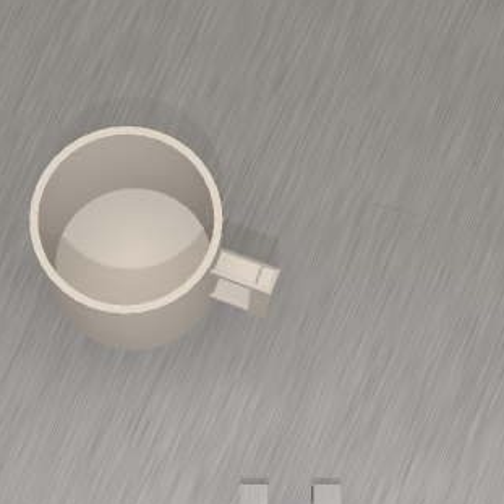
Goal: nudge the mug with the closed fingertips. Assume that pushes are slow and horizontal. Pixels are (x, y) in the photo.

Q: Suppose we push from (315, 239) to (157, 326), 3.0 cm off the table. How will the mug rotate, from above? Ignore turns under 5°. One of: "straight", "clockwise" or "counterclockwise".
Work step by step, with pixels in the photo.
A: In the photo, it goes mostly left.
The center of mass is at (143, 252).
The push's line passes below the center of mass.
Pushing left, below the center of mass, turns it clockwise.
Answer: clockwise
